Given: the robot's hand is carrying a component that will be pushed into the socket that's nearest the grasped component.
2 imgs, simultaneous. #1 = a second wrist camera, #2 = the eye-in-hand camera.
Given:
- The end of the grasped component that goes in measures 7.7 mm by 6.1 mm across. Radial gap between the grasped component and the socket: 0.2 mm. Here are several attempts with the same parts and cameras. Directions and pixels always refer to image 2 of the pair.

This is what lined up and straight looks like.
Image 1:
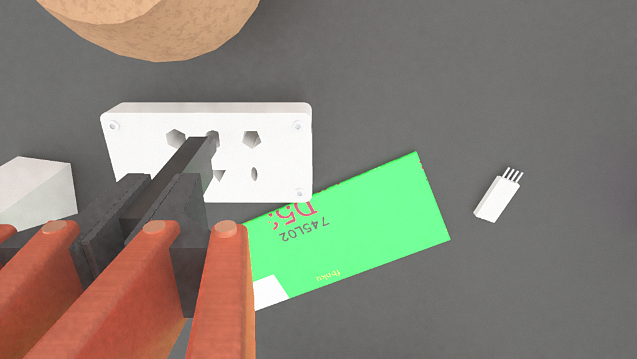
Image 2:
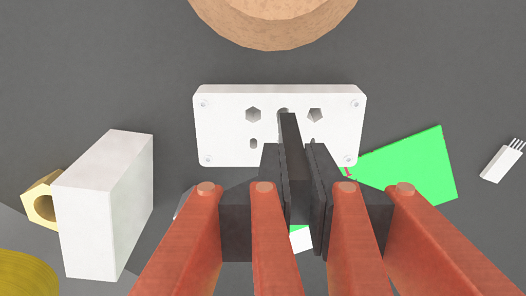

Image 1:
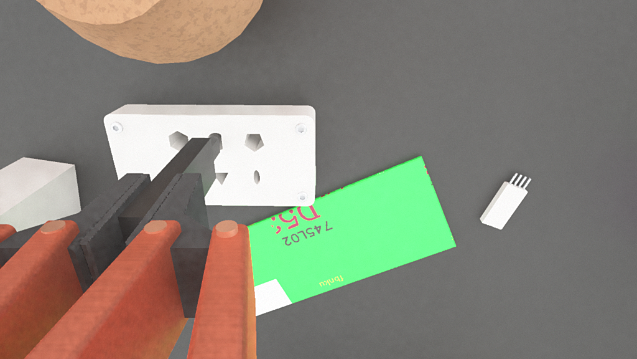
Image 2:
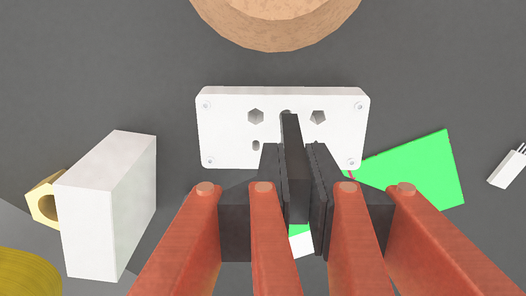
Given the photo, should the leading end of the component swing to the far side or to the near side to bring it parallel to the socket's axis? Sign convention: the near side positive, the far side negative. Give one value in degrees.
0
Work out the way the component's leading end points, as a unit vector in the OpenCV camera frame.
[0.02, -0.44, 0.90]

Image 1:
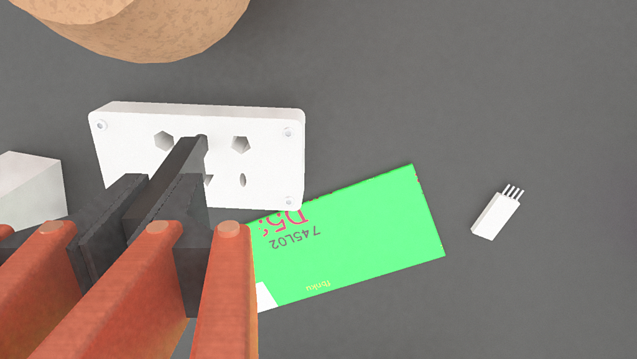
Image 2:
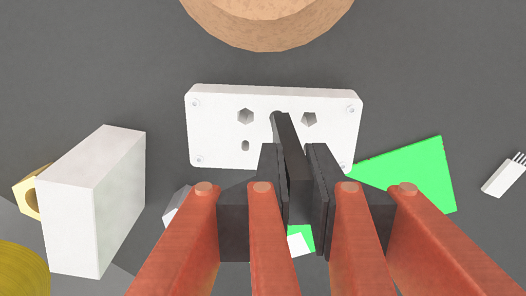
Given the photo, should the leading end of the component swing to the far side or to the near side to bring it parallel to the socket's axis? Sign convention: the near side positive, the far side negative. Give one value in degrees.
0
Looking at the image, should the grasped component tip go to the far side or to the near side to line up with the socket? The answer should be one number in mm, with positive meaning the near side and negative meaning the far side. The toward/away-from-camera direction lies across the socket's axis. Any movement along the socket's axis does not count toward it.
0.0
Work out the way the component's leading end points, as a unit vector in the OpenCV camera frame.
[-0.06, -0.45, 0.89]

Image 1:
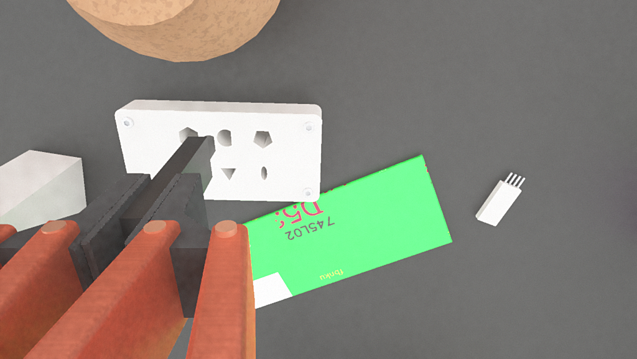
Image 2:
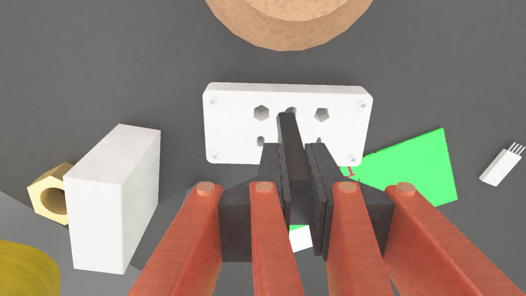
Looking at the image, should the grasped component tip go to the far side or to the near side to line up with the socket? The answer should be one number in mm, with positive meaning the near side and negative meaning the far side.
-1.8
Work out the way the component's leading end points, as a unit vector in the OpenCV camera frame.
[-0.01, -0.45, 0.89]
